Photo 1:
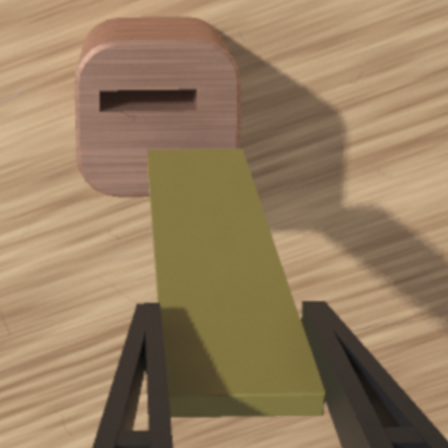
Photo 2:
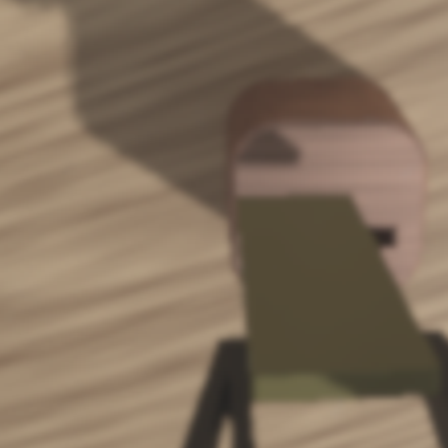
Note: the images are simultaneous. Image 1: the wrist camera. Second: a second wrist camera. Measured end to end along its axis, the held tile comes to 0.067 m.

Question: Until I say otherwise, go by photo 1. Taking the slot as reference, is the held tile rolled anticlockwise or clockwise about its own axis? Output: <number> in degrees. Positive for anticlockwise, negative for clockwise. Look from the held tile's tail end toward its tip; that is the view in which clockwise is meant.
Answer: 0

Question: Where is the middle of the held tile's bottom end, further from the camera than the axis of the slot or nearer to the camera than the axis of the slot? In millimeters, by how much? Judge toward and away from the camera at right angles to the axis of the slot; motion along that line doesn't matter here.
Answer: Further, 11 mm

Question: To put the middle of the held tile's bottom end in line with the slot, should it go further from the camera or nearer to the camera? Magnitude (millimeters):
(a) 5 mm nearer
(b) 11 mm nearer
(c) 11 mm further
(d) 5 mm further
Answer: b

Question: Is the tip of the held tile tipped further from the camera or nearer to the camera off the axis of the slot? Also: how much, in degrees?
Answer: Nearer, 6°

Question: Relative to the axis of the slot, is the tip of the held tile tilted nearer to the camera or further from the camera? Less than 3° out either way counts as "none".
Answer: Nearer
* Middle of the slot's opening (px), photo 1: (148, 100)
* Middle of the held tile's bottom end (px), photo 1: (194, 156)
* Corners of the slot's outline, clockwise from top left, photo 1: (98, 90), (197, 88), (197, 110), (99, 111)
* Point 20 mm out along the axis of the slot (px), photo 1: (151, 130)
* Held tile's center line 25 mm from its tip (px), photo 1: (207, 222)
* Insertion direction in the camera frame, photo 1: [0.00, -0.21, 0.98]
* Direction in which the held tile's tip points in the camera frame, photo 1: [0.00, -0.31, 0.95]
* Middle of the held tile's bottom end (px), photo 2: (293, 203)
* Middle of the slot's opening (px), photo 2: (340, 239)
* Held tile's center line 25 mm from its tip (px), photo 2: (307, 253)
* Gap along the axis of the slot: 7 mm
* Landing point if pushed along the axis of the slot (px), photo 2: (289, 188)
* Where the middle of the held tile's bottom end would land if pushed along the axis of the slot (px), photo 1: (191, 144)
